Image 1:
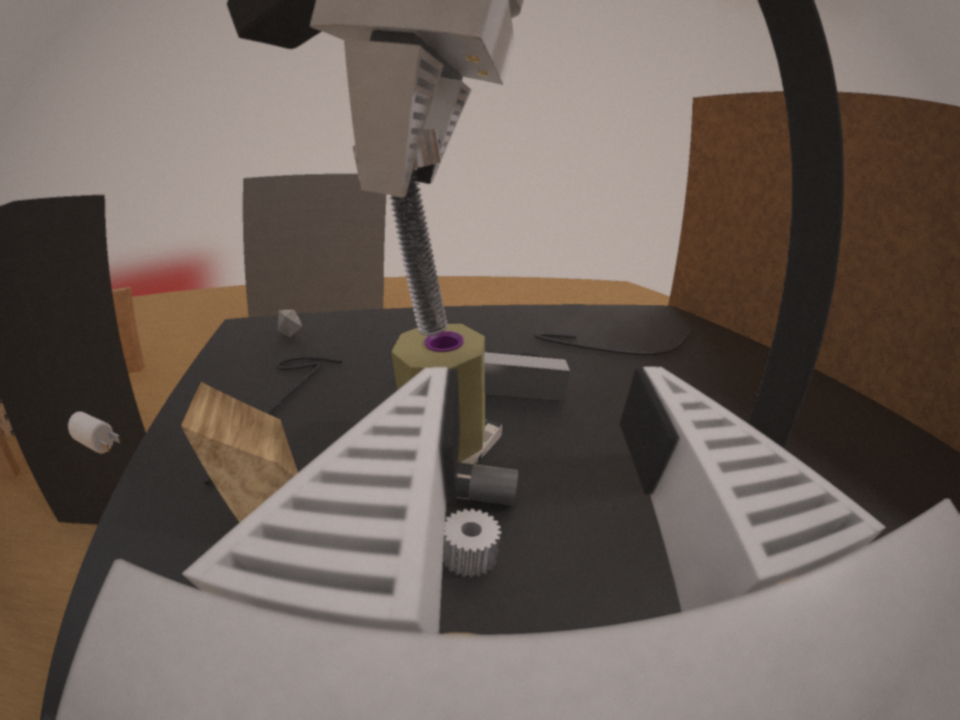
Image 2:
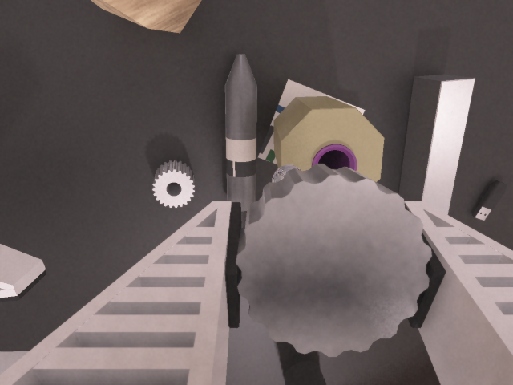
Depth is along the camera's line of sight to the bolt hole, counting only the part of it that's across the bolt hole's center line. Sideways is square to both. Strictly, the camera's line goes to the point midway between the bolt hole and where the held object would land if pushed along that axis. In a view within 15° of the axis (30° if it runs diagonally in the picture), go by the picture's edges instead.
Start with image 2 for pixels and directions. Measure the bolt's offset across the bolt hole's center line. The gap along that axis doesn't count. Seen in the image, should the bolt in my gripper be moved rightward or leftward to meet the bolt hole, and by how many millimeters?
Rightward, 23.3 mm

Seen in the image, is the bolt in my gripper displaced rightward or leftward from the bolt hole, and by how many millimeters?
Leftward, 23.3 mm

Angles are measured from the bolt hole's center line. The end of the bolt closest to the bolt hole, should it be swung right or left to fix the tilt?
It should be swung right.

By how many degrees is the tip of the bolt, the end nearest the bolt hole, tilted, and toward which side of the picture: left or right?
3.5° to the left

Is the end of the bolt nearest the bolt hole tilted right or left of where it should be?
left

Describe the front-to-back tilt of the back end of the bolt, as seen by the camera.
Leaning toward the camera

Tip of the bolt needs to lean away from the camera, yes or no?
No

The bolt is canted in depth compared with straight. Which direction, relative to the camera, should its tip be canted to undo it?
Toward the camera
